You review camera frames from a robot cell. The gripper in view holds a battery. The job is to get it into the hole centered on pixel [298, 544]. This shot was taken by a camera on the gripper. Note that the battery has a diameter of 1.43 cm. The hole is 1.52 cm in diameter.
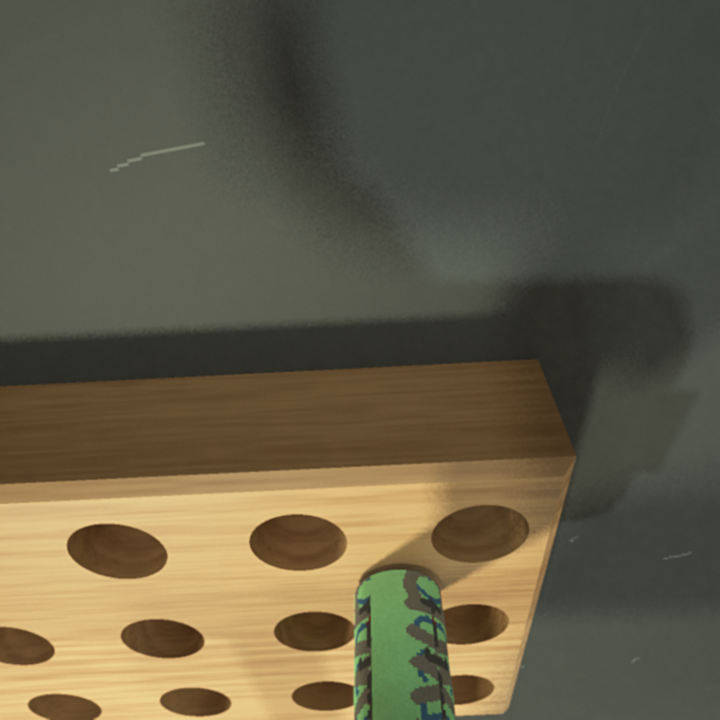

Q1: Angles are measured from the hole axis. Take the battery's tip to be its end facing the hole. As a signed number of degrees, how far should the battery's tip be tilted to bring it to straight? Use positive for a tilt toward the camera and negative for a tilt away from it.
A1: +3.2°
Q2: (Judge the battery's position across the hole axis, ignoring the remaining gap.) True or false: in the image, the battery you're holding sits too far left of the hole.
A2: False
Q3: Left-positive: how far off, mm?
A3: -15.8 mm
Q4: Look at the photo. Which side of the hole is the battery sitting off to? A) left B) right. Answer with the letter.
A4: B
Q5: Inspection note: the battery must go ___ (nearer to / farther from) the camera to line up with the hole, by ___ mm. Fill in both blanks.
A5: Nearer to, 12.4 mm
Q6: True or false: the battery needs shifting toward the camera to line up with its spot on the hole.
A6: True
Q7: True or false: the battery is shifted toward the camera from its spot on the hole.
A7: False
